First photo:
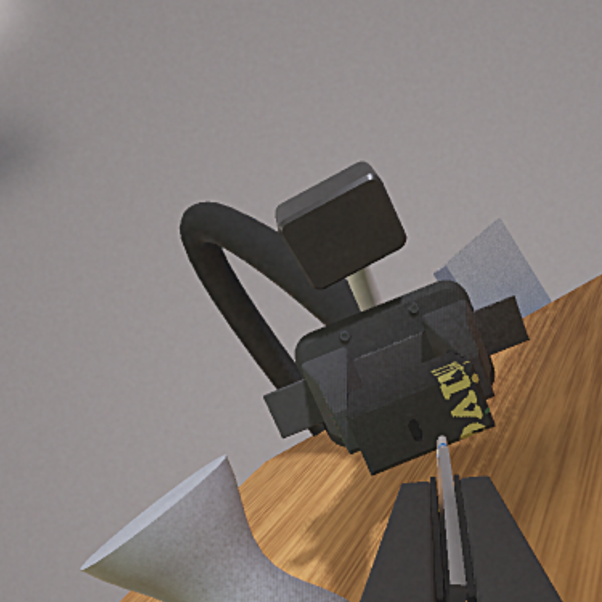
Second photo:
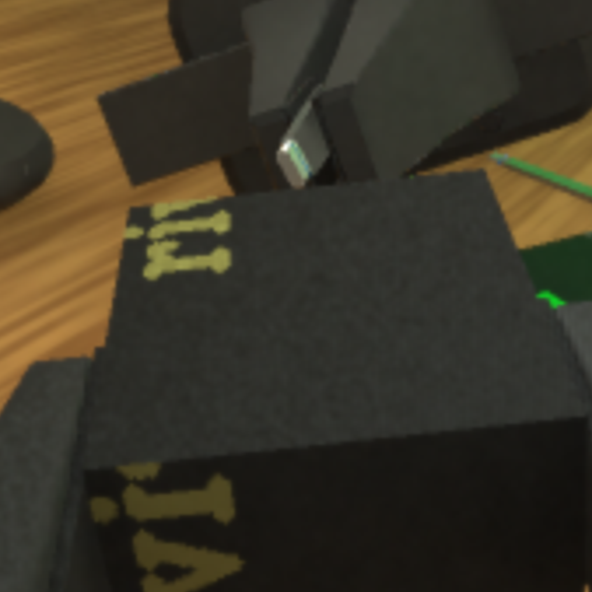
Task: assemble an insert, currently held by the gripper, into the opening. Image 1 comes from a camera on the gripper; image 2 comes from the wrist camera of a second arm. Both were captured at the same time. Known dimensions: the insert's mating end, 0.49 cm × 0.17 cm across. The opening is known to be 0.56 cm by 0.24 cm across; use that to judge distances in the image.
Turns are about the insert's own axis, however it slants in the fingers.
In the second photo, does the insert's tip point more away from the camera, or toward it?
toward

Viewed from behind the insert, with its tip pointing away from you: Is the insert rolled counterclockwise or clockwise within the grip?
clockwise

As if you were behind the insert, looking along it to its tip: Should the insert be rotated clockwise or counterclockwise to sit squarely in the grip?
counterclockwise
